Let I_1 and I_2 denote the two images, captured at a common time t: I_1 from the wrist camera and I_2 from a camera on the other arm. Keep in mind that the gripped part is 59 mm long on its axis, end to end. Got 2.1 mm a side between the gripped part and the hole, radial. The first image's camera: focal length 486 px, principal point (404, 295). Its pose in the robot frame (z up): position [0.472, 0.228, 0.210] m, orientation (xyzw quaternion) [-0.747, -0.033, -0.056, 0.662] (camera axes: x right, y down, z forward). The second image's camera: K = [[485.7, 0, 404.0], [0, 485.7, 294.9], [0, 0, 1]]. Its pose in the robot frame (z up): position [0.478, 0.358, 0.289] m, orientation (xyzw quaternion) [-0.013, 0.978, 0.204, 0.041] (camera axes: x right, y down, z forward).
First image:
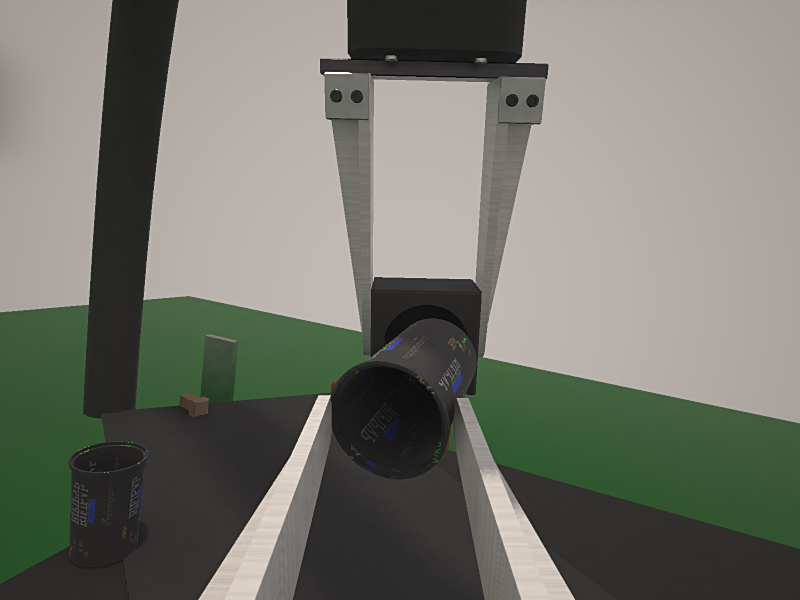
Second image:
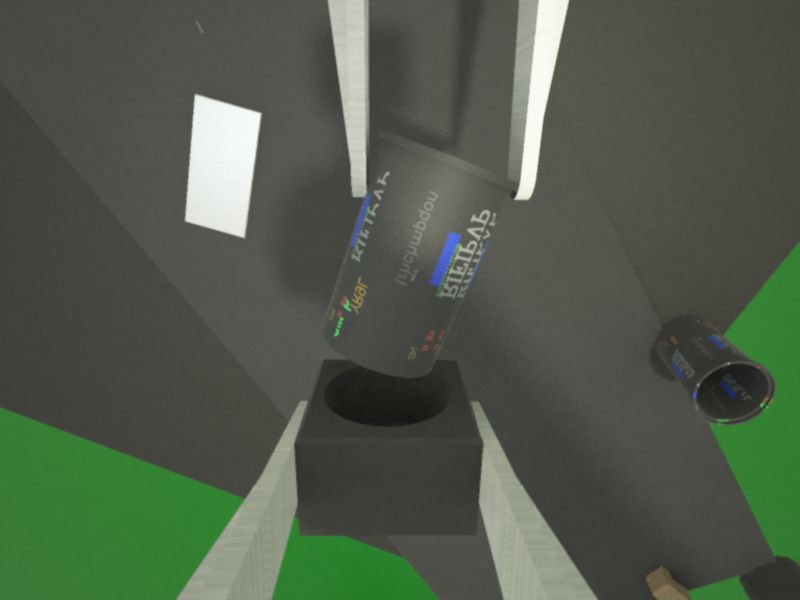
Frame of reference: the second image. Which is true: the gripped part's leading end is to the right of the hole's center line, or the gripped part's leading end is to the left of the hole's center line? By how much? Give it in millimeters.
Left, 3 mm

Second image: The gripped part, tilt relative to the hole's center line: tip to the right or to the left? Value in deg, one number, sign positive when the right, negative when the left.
-20

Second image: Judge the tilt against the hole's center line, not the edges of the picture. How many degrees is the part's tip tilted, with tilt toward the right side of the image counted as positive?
-20°

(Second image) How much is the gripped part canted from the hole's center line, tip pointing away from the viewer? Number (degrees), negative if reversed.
-1
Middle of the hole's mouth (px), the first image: (426, 346)
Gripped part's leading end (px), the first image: (435, 358)
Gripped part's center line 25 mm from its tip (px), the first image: (418, 380)
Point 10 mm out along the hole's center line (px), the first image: (427, 354)
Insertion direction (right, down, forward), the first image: [-0.01, -0.22, 0.98]
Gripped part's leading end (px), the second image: (377, 346)
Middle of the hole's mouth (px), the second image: (387, 391)
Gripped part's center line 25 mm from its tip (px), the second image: (406, 271)
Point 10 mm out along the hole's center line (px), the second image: (388, 362)
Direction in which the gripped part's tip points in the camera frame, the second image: [-0.35, 0.90, 0.26]
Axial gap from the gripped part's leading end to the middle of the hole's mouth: 15 mm
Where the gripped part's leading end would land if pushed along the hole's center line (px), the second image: (377, 391)
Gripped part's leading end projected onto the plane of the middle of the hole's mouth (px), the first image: (433, 346)
